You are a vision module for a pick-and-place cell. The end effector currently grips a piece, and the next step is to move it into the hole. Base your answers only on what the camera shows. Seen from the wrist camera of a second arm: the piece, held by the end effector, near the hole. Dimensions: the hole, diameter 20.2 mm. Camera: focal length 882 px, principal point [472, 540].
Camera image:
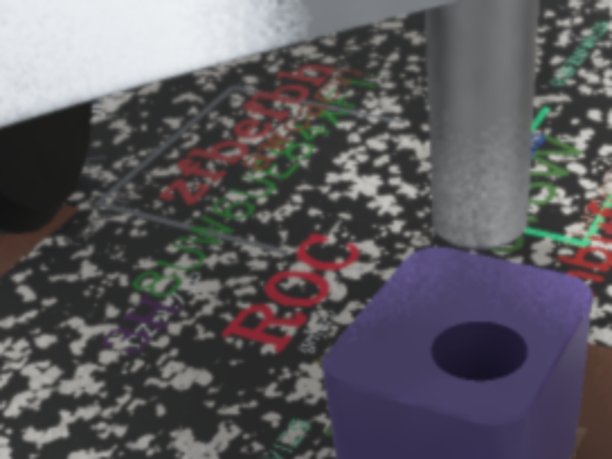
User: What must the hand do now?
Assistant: It's lined up and straight, so guide it straight in.
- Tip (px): [479, 228]
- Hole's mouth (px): [479, 350]
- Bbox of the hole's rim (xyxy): [430, 321, 527, 380]
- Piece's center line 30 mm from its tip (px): [481, 53]
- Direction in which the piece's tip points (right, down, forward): [0.00, 0.66, 0.75]
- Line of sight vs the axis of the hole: 53°
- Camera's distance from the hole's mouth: 18.7 cm
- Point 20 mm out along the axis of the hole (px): [480, 263]
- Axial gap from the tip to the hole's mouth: 27.3 mm
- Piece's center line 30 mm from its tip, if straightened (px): [481, 53]
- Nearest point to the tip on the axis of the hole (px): [480, 228]
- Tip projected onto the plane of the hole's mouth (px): [478, 350]
